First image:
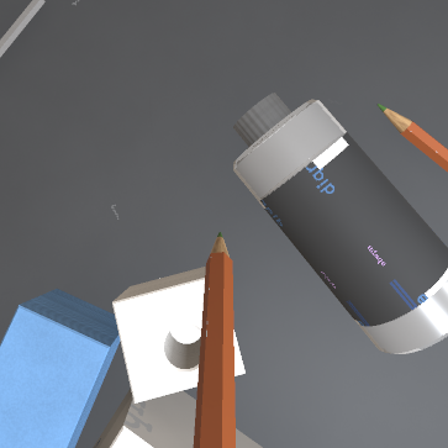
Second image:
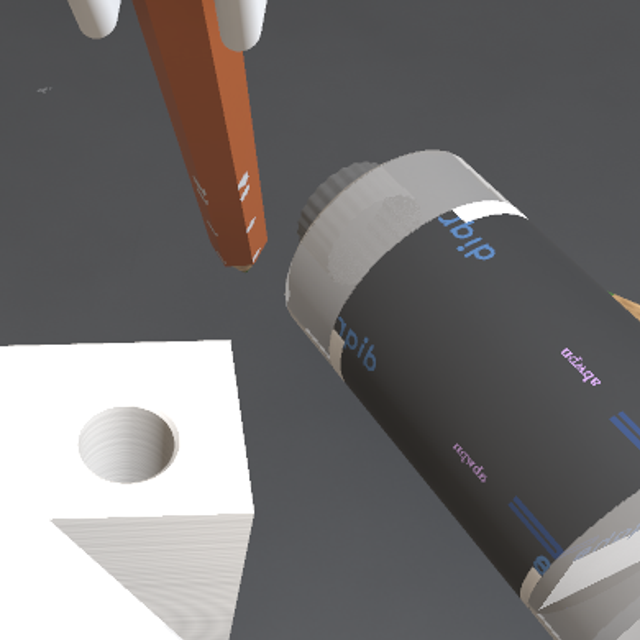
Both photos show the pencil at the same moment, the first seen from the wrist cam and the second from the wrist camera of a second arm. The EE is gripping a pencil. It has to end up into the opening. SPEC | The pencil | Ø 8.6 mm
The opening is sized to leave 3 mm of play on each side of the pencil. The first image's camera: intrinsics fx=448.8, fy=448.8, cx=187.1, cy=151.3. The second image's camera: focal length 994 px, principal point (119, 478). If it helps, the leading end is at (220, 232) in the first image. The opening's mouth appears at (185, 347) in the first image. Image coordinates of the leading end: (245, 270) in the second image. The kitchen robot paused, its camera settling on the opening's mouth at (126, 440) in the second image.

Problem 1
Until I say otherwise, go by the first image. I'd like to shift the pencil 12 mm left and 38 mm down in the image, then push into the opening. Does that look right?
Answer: Not yet. Tilt the pencil's tail end 4° right and 34° up in the image, pivoting on its leading end. Then make that move, and push it straight in.
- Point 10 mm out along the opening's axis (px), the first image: (184, 355)
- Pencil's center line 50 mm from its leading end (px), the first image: (217, 346)
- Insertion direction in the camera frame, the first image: [0.01, 0.17, 0.98]
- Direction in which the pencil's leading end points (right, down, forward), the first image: [0.08, -0.40, 0.91]
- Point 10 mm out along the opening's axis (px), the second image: (126, 396)
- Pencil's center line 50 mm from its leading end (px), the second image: (220, 159)
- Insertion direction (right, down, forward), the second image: [0.00, 0.58, 0.81]
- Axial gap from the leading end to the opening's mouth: 2 mm
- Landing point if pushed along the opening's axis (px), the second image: (244, 278)
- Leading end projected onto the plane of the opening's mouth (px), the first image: (219, 232)

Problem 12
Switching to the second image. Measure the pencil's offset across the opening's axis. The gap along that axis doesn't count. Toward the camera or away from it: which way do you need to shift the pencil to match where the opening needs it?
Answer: Toward

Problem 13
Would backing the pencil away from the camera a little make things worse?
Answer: Yes

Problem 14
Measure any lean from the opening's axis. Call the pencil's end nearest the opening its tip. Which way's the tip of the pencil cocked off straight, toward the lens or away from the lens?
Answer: Away

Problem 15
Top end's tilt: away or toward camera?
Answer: toward
